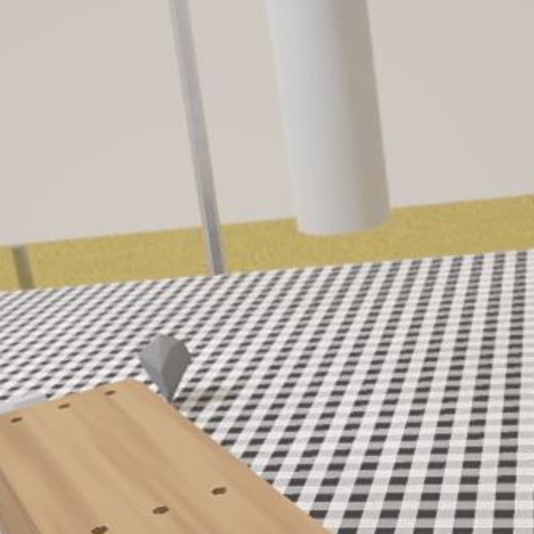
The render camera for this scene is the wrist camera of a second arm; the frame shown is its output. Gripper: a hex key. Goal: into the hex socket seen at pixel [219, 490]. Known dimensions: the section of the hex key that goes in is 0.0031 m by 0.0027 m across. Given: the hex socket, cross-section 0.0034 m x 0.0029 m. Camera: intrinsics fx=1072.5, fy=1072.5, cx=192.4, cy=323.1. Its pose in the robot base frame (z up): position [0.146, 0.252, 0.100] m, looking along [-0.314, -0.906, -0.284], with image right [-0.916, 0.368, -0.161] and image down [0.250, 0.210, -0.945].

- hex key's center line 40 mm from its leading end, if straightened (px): (180, 36)
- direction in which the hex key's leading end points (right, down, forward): [0.15, 0.95, 0.28]
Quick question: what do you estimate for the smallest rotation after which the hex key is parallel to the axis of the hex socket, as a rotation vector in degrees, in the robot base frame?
[0, 1, 0]
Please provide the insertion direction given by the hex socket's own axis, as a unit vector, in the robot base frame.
[0.00, 0.00, -1.00]
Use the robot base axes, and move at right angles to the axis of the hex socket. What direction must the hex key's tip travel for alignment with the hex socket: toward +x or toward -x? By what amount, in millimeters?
+x, 6 mm
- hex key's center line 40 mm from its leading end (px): (183, 35)
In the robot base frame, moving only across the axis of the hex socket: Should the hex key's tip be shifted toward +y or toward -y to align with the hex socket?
-y
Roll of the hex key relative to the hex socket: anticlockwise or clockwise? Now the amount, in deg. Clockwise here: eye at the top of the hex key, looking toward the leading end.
Can't tell exactly from this view: probably between 0.0 degrees and 42.0 degrees anticlockwise. A closer look or another angle would help.
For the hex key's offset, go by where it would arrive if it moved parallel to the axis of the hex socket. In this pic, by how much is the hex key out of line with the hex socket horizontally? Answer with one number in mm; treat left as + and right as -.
-6 mm
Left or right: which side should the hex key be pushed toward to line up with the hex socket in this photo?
left
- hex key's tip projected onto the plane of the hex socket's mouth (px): (252, 486)
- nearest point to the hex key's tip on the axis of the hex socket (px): (183, 279)
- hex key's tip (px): (218, 273)
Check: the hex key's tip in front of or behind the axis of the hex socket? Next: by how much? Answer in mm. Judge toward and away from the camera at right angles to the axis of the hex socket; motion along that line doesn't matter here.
0 mm
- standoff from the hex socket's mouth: 40 mm
